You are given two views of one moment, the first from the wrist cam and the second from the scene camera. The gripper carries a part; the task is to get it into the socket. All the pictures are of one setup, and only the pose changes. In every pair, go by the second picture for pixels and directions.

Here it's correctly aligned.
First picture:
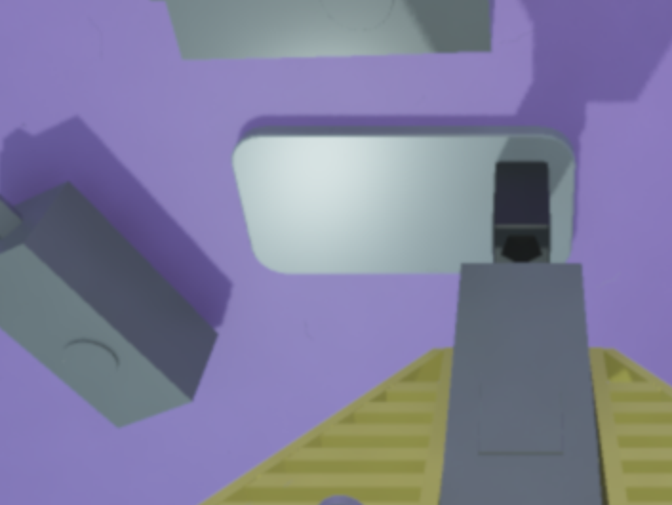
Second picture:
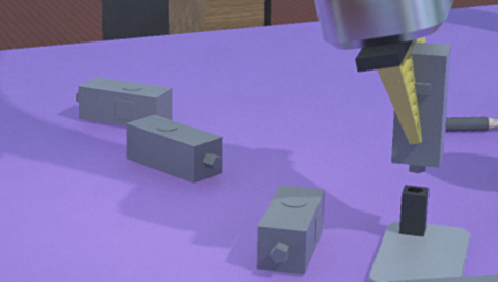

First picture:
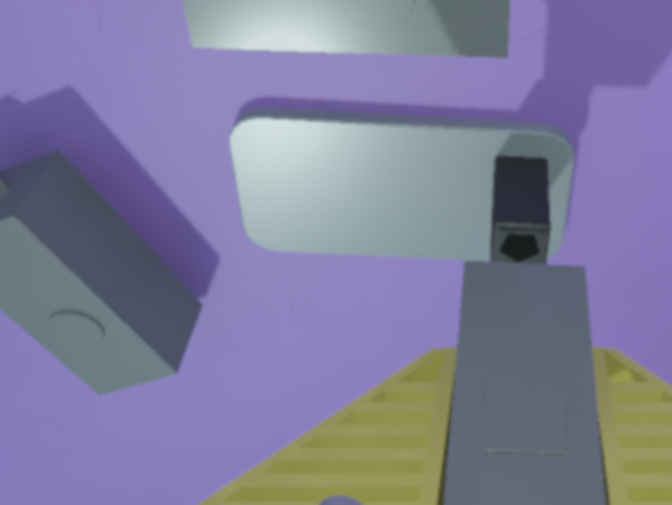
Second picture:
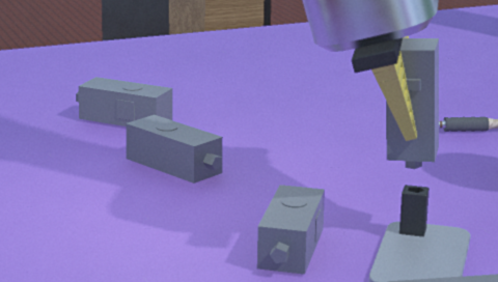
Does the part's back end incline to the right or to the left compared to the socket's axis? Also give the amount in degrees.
4° left
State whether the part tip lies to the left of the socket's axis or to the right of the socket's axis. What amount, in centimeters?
0.17 cm left

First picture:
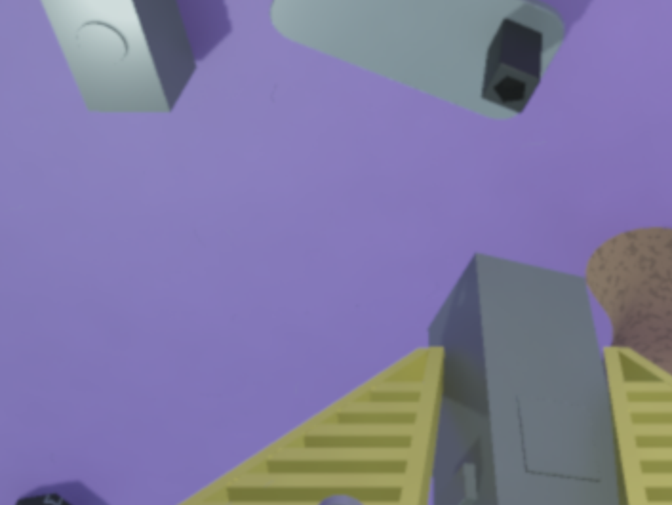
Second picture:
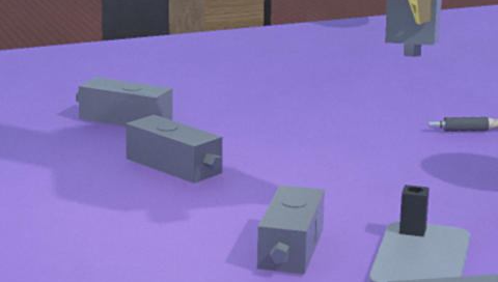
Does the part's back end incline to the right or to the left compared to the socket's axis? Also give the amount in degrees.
0°
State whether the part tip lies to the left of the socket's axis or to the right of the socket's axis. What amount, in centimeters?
0.52 cm left

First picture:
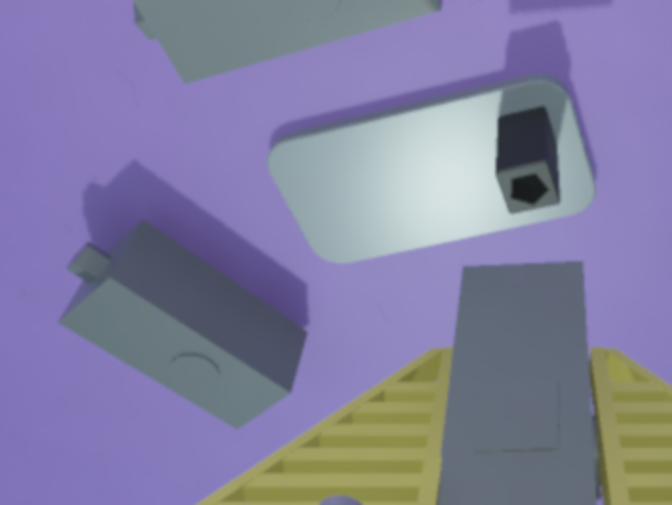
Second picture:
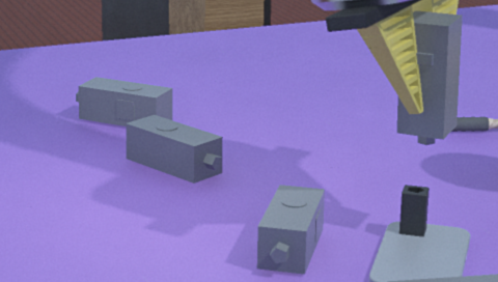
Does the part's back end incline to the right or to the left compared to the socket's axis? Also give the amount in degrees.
1° left
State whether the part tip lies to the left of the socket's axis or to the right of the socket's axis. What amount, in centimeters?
0.32 cm right

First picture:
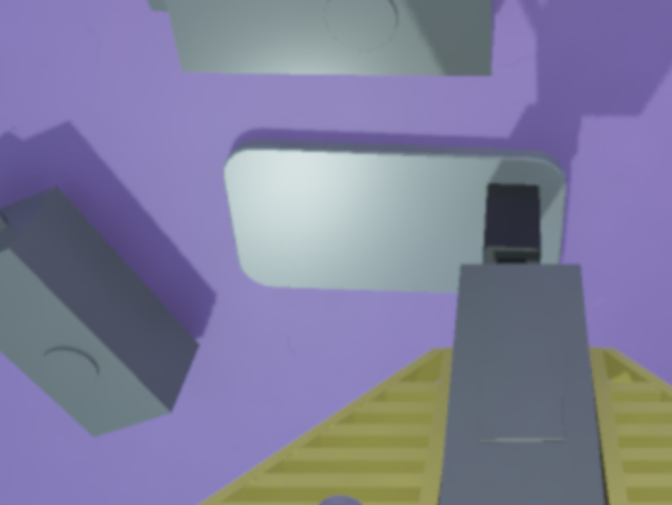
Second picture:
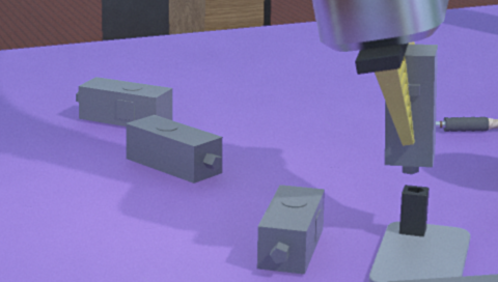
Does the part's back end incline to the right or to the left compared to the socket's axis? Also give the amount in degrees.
2° left
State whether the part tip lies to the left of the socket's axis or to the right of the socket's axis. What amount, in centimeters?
0.29 cm left

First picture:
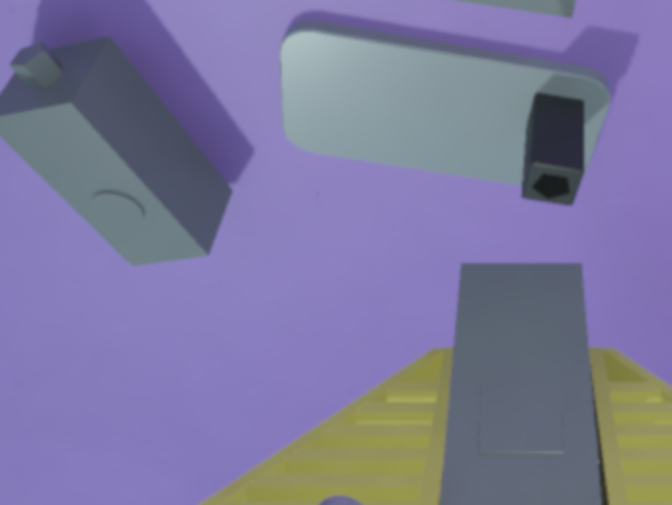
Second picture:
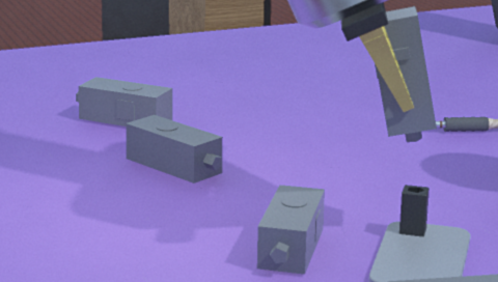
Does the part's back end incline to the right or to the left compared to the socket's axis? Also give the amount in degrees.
13° left
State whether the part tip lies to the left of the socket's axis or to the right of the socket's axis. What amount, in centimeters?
0.22 cm left
